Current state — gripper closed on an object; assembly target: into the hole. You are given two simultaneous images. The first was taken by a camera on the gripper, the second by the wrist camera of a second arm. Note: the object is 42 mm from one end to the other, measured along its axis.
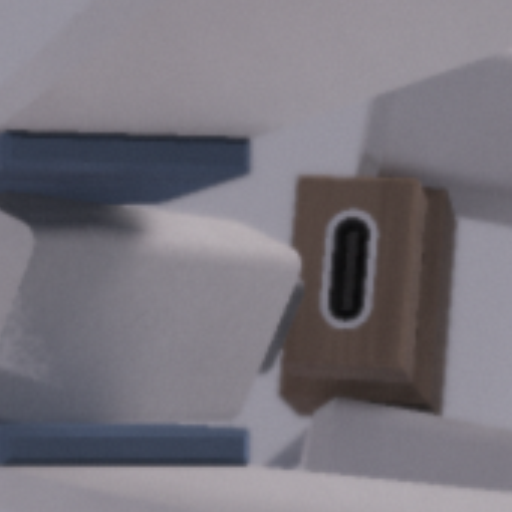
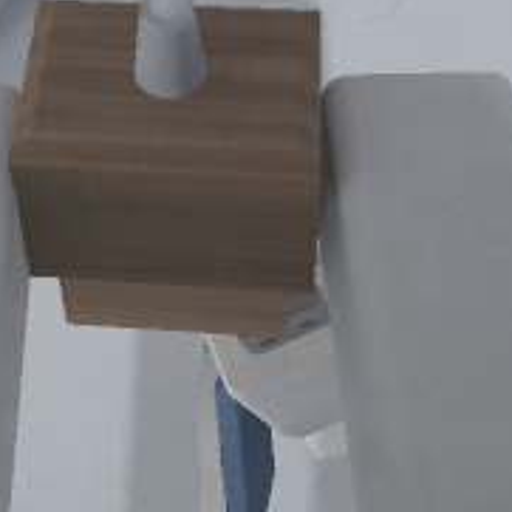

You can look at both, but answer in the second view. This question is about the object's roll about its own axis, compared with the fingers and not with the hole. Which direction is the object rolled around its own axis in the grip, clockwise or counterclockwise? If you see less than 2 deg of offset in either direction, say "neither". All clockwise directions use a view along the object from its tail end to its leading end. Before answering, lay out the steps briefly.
Across its leading end, its midline runs from x=229, y=331 to x=321, y=290
Square in the fingers, that would run from x=225, y=308 to x=325, y=312
So it's rolled about 25° clockwise
Final answer: clockwise
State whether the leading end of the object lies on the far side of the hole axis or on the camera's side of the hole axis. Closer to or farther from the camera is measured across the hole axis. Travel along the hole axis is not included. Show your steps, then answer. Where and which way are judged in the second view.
The second view: leading end at x=275, y=310, hole at x=181, y=270
The first view: leading end at x=277, y=324, hole at x=349, y=269
Let g be the gap along the axis, d the offset away from the second view's camera, and s the offset to the right in the second view
s ≈ 7.2 mm
In the second view it looks 3.5 mm out along the axis: 0.5 g - 0.86 d + 0.06 s = 3.5
In the first view it looks -1.0 mm out along the axis: 0.24 g + 0.58 d - 0.78 s = -1.0
Solving: g = 11.6 mm, d = 3.2 mm
Final answer: far side
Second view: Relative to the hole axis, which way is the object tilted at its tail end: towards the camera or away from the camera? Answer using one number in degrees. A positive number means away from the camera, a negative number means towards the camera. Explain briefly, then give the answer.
Leading end at x=275, y=310
30 mm back along its center line: x=322, y=368
If it were straight, that would be at x=270, y=469
The difference has a component of 92.3 px away from the camera
At about 10.07 px/mm, that's 92.3 / 10.07 = 9.2 mm
Its tail end leans asin(9.2 / 30) = 18° that way, so its leading end points towards the camera
Final answer: 18
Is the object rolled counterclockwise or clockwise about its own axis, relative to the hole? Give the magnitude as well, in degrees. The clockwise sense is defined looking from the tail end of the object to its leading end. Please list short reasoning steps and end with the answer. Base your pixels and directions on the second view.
Across its leading end, its midline runs from x=229, y=331 to x=321, y=290
Matched to the hole, that would run from x=225, y=310 to x=325, y=311
So it's rolled about 23° clockwise
Final answer: clockwise, 23 deg
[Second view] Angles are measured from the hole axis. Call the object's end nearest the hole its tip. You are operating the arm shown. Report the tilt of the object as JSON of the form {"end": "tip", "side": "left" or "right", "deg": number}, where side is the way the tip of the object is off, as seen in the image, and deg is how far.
{"end": "tip", "side": "left", "deg": 10}
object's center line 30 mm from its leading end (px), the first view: x=64, y=311
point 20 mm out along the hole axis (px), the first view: x=316, y=213
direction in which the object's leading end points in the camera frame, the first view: [0.55, 0.00, 0.84]
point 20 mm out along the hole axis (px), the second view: x=188, y=395
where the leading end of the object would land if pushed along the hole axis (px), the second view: x=277, y=232
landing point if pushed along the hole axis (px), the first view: x=298, y=350
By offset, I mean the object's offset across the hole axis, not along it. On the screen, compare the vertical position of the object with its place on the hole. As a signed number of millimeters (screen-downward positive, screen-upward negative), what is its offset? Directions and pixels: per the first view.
+6.6 mm
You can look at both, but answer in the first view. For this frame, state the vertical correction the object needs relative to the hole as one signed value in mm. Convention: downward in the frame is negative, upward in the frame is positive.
+6.6 mm
